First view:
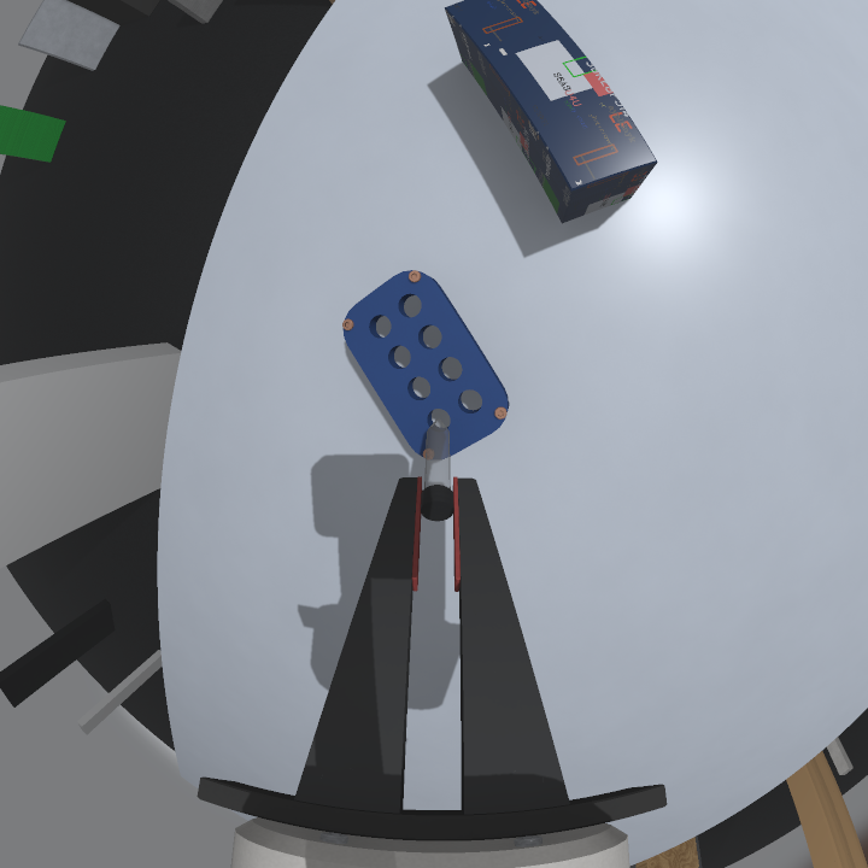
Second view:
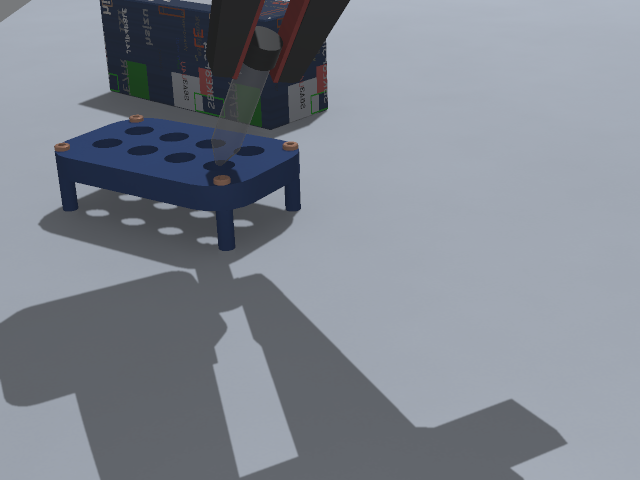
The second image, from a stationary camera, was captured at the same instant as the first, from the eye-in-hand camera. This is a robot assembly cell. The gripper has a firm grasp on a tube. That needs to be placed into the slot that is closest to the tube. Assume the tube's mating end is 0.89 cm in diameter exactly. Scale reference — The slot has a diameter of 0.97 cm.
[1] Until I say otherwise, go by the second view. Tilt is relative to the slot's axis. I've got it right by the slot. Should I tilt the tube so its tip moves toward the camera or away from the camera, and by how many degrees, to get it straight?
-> Tip toward the camera, 23°

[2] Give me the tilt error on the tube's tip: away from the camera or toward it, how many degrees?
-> Away from the camera, 23°
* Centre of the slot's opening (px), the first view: (438, 420)
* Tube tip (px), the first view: (438, 420)
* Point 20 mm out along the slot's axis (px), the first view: (426, 431)
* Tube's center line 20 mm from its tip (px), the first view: (437, 455)
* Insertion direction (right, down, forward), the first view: [0.23, -0.23, 0.95]
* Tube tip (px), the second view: (218, 163)
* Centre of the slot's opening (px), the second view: (218, 165)
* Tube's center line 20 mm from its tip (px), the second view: (237, 112)
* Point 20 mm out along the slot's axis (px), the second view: (214, 100)
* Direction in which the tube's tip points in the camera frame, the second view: [-0.33, 0.68, 0.66]
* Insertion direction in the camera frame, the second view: [0.03, 0.92, 0.40]
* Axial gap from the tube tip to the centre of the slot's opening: 1 mm
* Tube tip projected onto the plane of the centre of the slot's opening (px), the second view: (218, 165)
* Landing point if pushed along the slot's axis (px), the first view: (438, 420)
